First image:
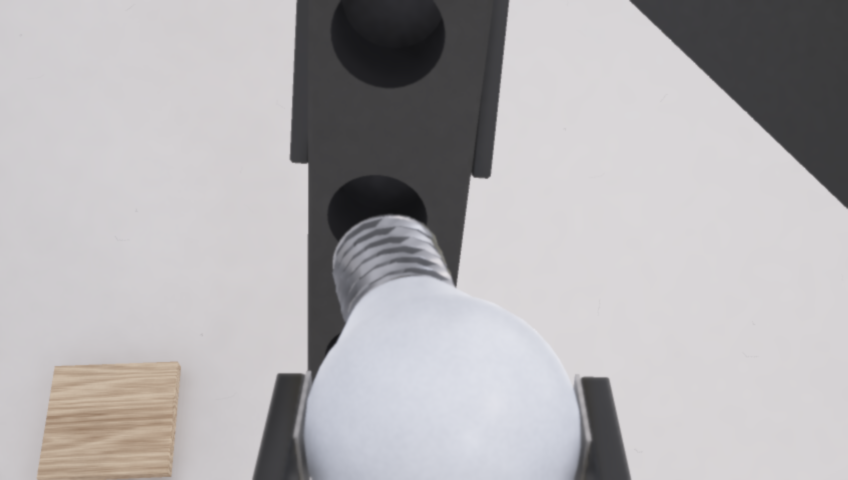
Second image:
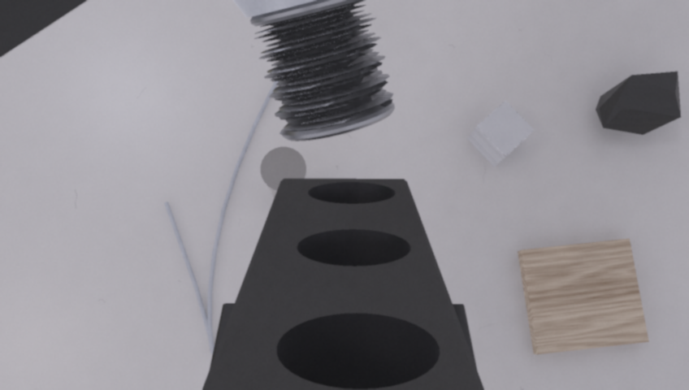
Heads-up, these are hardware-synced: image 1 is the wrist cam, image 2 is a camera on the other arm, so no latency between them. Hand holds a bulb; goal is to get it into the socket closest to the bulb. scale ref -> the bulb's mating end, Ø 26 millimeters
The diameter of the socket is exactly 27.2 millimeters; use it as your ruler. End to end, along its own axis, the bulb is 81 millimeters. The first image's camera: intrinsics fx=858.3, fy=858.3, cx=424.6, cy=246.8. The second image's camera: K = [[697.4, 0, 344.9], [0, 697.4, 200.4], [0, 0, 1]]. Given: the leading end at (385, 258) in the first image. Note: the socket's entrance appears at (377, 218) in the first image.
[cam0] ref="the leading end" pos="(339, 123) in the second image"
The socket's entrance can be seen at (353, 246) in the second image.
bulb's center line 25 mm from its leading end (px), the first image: (406, 323)
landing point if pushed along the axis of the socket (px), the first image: (392, 190)
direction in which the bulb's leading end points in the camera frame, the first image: [-0.22, -0.55, 0.81]
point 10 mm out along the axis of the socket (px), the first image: (374, 239)
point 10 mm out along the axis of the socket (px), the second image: (354, 206)
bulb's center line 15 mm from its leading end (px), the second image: (321, 54)
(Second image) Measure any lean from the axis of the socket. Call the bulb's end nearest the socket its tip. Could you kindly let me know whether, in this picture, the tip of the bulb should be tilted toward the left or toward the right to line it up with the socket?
The tip should be tilted toward the left.
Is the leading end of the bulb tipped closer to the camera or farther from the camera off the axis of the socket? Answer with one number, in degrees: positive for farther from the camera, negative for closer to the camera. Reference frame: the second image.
+2
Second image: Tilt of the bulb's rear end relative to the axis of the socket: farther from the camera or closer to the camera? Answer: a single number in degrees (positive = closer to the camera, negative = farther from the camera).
+2
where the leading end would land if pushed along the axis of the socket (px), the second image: (338, 259)
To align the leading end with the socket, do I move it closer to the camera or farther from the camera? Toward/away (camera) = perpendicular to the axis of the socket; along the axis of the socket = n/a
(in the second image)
farther
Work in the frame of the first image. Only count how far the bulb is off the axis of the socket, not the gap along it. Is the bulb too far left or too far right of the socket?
right
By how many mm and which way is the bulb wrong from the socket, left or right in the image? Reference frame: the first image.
3 mm right
